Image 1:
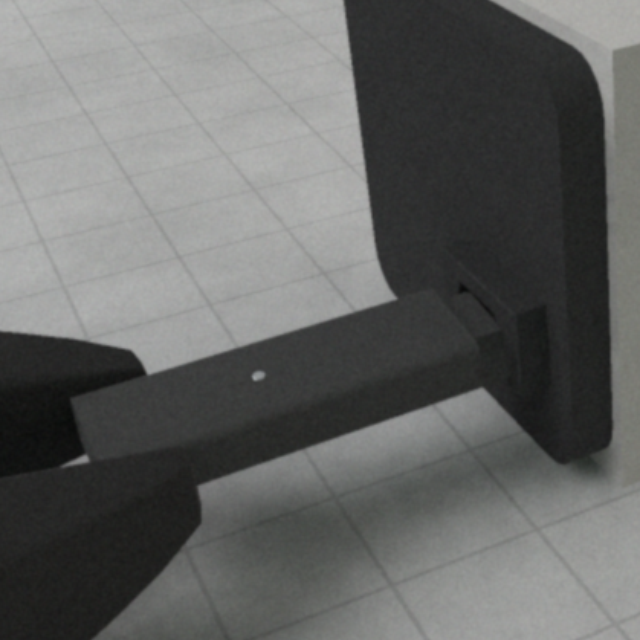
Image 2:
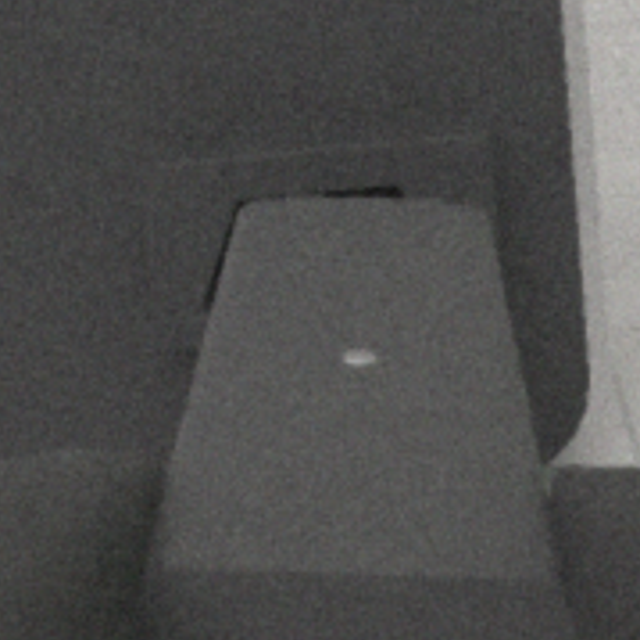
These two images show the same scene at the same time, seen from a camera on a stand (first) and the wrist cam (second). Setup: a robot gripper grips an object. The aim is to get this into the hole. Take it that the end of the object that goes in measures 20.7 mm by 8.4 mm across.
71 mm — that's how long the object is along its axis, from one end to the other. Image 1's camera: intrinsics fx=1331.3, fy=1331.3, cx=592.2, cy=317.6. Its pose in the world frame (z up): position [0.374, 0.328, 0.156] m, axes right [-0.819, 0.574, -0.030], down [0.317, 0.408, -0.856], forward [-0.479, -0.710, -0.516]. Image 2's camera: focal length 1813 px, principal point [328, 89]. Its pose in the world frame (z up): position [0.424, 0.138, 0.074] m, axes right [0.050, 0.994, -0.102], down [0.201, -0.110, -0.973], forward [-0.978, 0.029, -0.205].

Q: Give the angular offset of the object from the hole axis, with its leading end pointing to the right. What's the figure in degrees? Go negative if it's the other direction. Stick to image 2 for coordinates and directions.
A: 0

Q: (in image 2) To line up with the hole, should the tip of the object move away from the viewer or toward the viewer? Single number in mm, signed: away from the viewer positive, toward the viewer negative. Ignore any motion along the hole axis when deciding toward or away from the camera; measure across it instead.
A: 1

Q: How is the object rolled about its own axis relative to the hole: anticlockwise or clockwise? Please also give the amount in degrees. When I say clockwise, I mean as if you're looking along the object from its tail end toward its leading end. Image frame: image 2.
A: clockwise, 7°

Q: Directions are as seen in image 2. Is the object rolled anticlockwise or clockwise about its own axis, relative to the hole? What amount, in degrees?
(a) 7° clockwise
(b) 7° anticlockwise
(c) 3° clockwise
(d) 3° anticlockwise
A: a

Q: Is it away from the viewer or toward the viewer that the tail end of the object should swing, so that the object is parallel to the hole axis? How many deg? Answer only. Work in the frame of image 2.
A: 0°
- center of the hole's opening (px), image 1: [478, 319]
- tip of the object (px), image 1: [486, 327]
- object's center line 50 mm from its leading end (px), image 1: [220, 413]
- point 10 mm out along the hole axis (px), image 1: [429, 335]
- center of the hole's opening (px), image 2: [323, 246]
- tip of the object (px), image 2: [362, 242]
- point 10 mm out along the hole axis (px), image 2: [320, 282]
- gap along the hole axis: 0 mm
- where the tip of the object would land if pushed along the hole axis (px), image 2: [362, 241]
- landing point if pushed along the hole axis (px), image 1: [487, 327]

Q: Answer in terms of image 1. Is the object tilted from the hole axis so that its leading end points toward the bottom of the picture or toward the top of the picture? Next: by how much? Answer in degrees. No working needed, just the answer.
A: 0°
